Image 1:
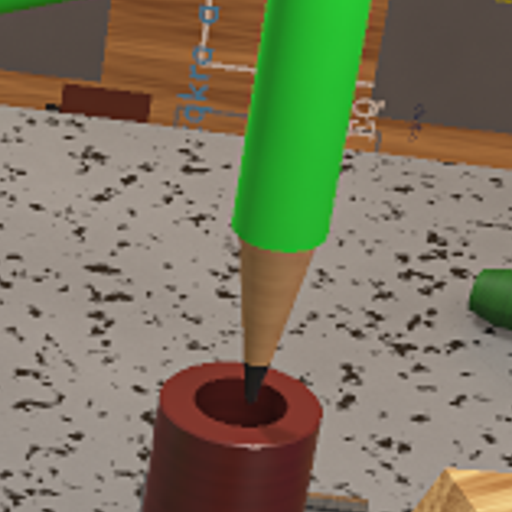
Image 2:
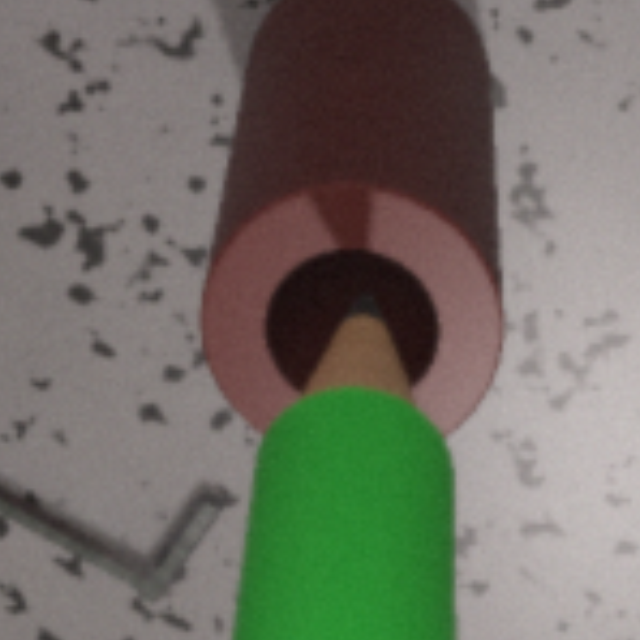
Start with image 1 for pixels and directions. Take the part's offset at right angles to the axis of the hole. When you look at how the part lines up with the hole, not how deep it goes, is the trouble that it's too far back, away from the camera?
No
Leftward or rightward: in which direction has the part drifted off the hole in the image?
Rightward
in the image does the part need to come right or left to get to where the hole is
left
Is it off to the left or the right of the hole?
right
